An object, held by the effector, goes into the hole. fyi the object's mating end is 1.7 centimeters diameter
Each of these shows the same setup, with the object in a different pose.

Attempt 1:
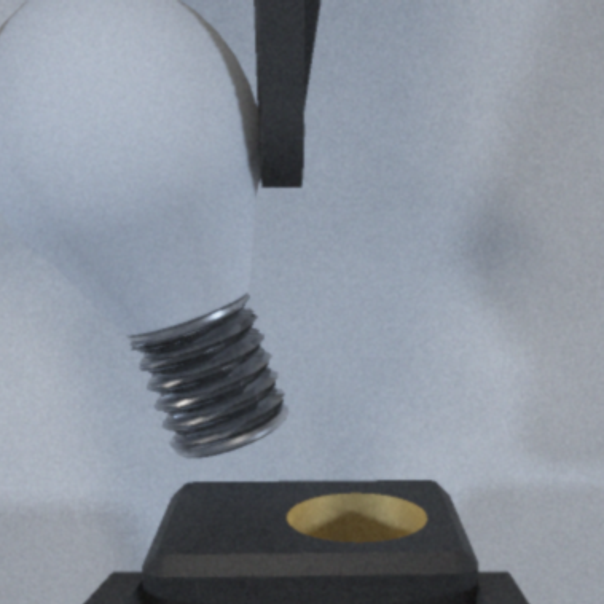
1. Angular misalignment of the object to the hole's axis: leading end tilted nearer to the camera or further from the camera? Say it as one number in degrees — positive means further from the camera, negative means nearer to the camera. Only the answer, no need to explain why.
3
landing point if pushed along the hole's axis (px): (235, 496)

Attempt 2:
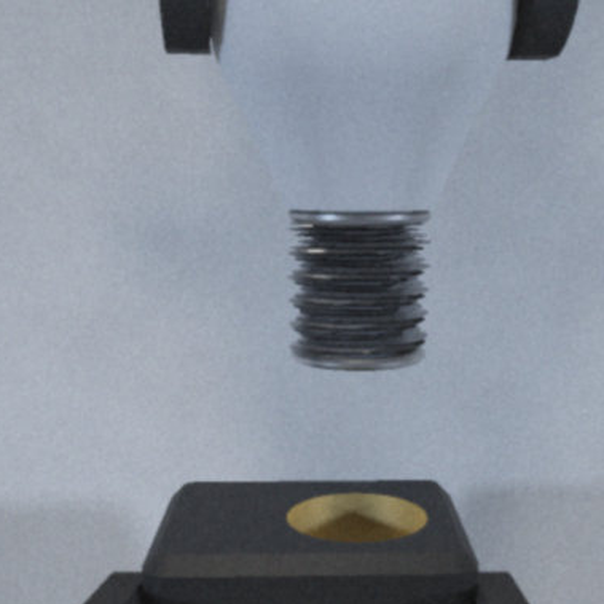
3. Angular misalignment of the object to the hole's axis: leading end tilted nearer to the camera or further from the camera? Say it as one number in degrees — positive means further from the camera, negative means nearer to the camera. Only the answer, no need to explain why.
0
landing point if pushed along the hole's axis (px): (357, 516)

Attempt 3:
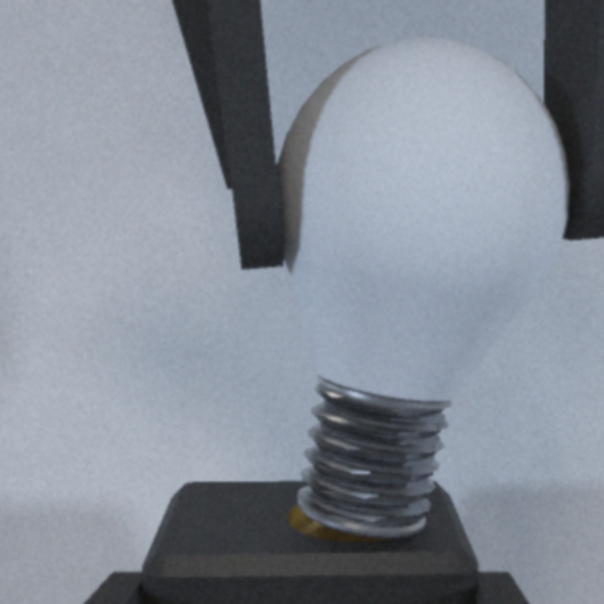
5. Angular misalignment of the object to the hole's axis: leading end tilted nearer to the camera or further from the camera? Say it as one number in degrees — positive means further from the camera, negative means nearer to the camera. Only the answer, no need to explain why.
-2
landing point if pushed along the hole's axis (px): (360, 526)

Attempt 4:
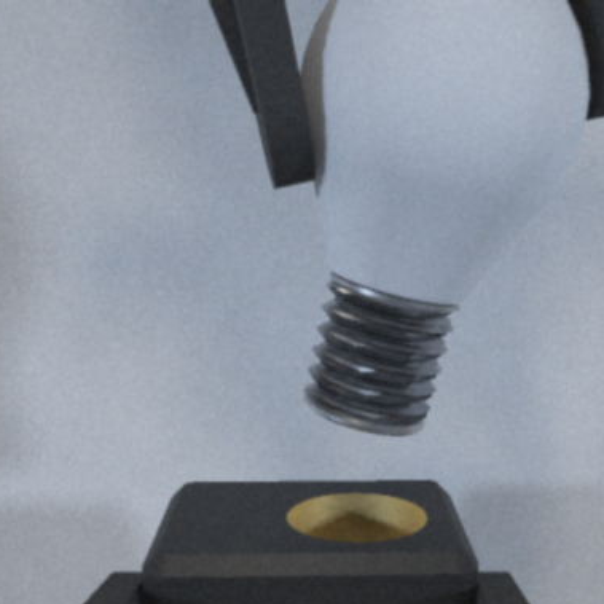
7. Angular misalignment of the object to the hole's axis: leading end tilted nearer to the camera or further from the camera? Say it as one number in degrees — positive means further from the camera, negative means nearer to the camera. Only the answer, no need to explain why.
3
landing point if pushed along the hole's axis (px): (362, 501)

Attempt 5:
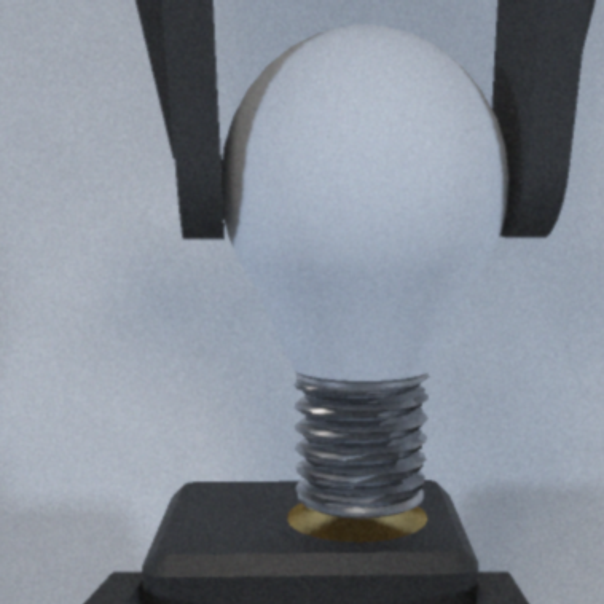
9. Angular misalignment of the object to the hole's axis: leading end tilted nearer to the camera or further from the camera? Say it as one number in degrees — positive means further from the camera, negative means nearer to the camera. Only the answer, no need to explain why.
-1
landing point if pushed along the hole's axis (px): (360, 515)

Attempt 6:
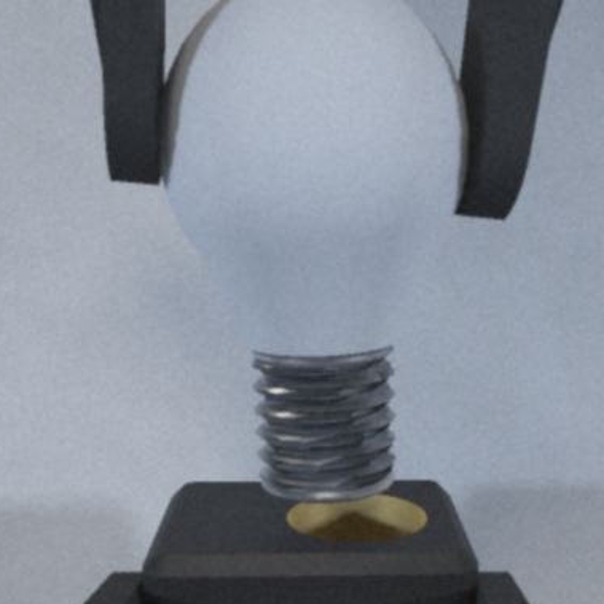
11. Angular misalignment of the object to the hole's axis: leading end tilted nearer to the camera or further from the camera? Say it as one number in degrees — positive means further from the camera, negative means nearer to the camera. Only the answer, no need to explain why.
0
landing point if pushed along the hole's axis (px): (328, 530)

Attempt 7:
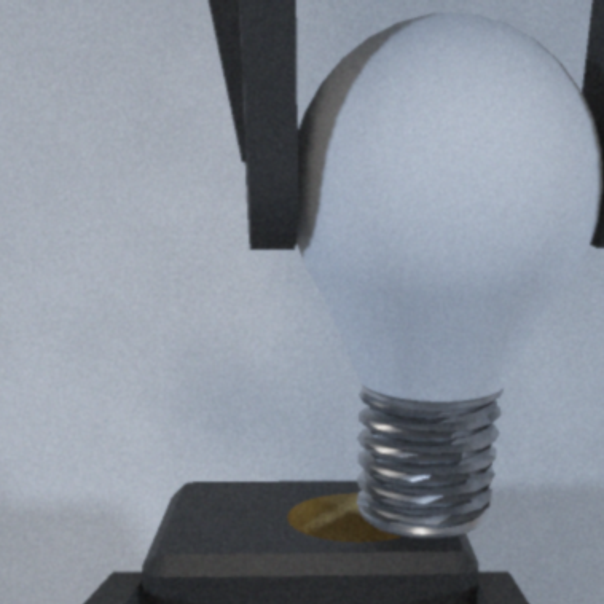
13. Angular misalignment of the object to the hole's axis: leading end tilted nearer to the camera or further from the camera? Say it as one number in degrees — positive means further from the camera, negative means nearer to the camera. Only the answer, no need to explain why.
5
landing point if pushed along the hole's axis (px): (422, 529)

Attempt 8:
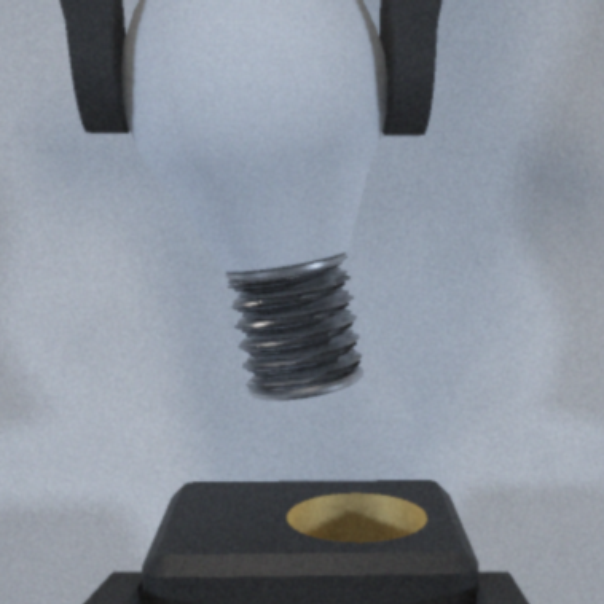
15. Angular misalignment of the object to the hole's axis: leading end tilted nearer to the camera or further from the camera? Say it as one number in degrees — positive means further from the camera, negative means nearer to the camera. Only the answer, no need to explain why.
1
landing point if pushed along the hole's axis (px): (308, 478)
